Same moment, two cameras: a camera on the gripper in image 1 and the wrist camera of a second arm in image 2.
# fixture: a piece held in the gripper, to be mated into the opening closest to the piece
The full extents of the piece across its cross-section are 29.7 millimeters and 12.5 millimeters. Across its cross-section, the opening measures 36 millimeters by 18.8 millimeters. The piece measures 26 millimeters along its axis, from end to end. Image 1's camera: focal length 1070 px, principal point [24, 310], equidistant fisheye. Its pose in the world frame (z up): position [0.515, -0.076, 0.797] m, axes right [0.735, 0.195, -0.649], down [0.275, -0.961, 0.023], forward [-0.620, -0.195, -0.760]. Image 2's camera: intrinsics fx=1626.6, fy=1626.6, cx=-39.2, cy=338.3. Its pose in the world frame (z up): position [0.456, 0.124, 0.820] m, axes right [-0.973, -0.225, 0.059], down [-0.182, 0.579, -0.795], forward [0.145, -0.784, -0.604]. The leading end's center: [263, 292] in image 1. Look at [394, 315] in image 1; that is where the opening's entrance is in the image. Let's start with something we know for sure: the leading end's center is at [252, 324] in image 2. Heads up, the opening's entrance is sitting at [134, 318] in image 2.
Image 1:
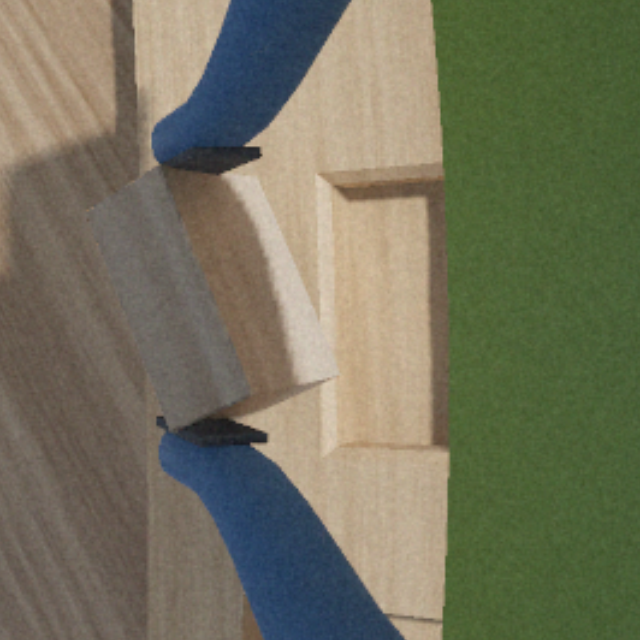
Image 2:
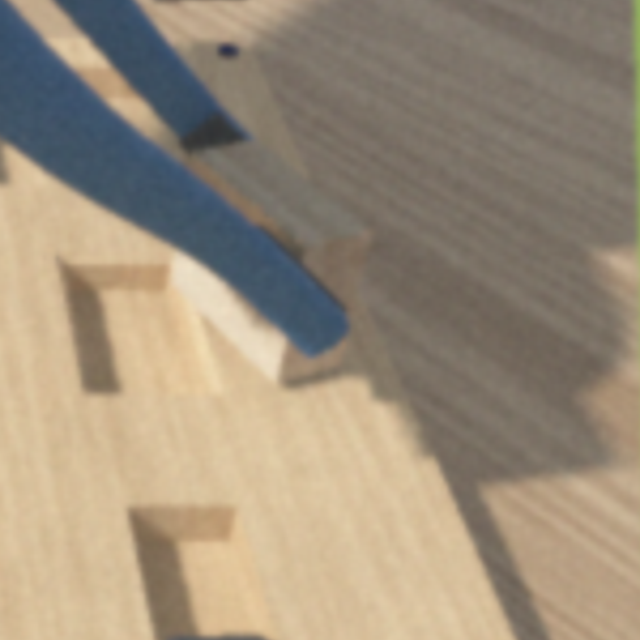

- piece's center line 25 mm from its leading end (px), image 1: [166, 298]
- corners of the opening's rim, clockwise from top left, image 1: [326, 183], [456, 173], [461, 454], [331, 448]
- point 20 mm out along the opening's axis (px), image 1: [333, 319]
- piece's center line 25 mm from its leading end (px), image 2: [279, 192]
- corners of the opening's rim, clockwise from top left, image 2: [64, 255], [172, 257], [211, 388], [92, 387]
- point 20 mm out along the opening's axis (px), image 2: [150, 216]
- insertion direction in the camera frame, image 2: [-0.06, 0.79, 0.60]
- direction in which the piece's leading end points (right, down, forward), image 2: [-0.06, 0.81, 0.59]
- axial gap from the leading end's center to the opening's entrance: 1 mm
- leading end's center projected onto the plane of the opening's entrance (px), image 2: [251, 331]
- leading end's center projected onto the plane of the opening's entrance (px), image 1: [268, 292]
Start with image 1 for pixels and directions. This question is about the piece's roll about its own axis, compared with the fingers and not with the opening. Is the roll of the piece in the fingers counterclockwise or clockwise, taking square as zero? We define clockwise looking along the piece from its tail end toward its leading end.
counterclockwise
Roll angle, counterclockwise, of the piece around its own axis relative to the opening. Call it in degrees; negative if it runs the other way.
+23
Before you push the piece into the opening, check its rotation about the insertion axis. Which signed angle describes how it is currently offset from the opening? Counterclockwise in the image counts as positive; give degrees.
+23°
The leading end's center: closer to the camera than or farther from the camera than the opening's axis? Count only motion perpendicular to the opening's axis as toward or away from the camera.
farther
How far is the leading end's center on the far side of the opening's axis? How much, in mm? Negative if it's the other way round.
+19
